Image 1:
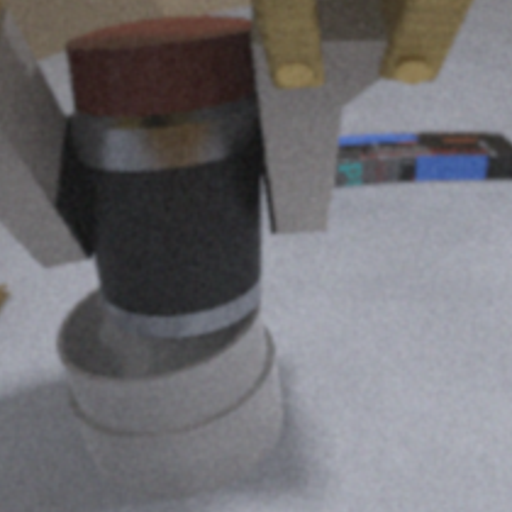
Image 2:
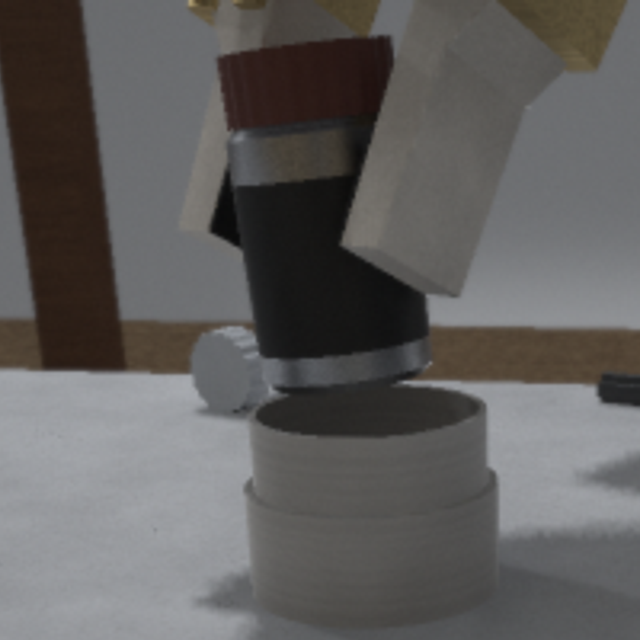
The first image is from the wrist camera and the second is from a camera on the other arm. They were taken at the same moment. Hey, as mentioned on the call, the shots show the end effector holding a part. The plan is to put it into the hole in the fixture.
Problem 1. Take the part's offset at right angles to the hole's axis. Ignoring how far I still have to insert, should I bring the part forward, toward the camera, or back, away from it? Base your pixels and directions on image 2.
I should bring it forward.
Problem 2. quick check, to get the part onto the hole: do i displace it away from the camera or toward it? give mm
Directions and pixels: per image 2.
toward the camera, 6.8 mm
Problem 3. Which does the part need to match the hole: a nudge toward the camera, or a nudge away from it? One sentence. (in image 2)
It needs a nudge toward the camera.
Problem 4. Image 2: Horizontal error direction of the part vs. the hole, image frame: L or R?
L
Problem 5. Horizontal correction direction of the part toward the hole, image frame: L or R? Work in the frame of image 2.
R
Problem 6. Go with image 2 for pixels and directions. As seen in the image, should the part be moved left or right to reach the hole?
Right
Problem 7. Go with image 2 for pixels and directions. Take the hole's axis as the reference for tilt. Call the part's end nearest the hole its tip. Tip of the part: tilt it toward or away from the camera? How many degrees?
Away, 3°
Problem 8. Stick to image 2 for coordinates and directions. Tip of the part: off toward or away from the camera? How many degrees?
Toward, 3°
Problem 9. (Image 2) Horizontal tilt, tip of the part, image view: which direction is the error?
Right
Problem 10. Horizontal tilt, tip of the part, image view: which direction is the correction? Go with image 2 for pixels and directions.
Left
